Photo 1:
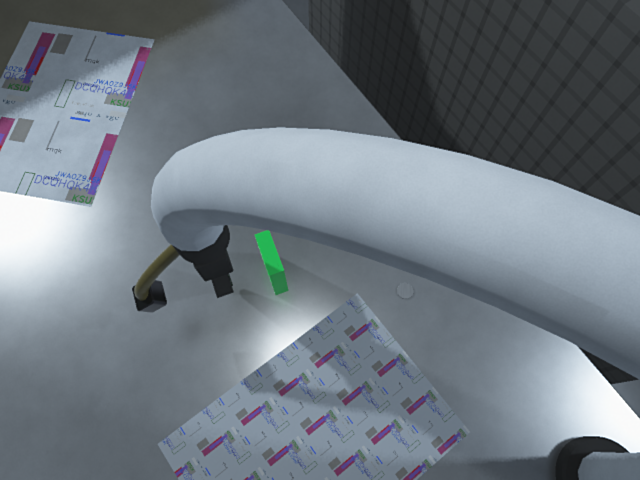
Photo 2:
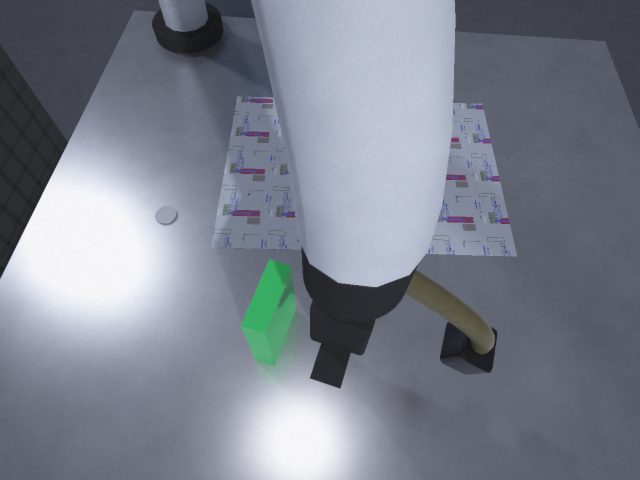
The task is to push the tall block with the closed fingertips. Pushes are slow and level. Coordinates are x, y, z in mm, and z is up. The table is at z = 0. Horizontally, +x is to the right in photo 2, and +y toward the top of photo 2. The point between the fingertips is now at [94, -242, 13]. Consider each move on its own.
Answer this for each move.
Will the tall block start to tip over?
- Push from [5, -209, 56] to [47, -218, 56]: Yes.
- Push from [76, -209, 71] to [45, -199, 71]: Yes.
